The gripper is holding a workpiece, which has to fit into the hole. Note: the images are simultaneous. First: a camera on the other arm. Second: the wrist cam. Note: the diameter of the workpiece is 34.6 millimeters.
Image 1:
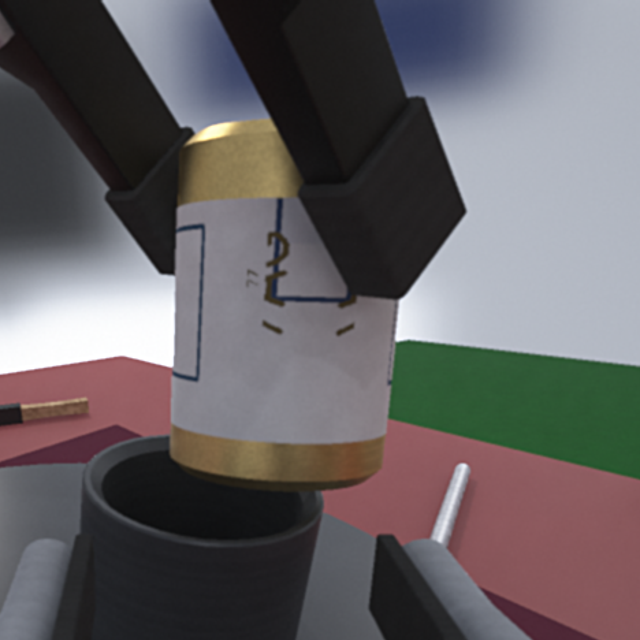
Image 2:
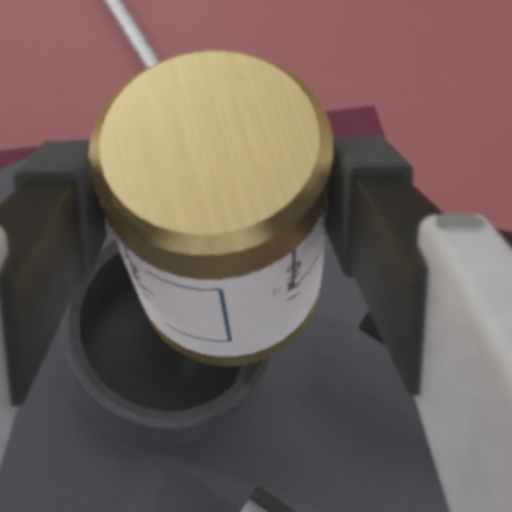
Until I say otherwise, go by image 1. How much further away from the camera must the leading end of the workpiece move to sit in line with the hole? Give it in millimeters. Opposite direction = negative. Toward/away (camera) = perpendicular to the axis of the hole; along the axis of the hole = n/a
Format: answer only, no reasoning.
4.2
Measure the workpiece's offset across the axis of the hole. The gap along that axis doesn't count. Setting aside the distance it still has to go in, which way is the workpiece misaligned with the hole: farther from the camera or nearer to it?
Nearer
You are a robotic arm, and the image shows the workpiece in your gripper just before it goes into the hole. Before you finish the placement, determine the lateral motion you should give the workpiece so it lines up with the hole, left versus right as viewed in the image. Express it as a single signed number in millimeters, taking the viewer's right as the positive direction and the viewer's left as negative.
-11.5 mm
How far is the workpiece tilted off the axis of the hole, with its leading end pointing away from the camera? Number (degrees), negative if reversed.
-12
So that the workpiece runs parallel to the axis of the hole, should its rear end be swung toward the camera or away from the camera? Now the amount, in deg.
Toward, 12°
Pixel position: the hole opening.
(203, 481)
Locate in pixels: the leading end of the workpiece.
(273, 468)
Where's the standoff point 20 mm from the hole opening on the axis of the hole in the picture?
(216, 373)
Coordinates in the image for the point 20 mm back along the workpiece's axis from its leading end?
(281, 346)
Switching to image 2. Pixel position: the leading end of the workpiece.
(231, 283)
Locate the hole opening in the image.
(171, 317)
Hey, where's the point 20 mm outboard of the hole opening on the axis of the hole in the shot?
(181, 284)
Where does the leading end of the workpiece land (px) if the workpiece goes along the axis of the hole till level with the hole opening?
(226, 293)
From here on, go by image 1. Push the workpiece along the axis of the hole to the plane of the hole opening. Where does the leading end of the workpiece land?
(267, 502)
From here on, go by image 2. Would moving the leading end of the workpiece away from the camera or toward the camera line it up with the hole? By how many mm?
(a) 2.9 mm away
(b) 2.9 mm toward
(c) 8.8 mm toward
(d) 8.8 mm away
c
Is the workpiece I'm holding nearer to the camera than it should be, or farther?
It's farther than it should be.
